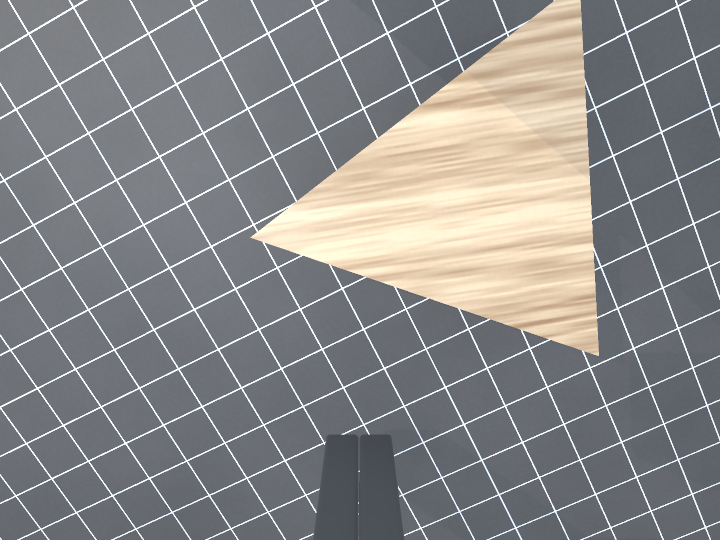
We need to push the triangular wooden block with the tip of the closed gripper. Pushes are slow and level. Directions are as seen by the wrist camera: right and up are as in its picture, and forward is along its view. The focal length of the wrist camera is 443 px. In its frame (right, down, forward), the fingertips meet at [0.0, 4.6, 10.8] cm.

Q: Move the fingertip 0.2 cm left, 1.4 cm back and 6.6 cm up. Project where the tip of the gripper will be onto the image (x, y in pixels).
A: [350, 176]

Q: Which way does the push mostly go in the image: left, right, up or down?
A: up

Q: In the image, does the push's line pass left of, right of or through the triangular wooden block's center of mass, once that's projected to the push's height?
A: Left of it

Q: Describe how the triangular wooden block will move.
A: It slides, and turns clockwise by about 40° (seen from above).
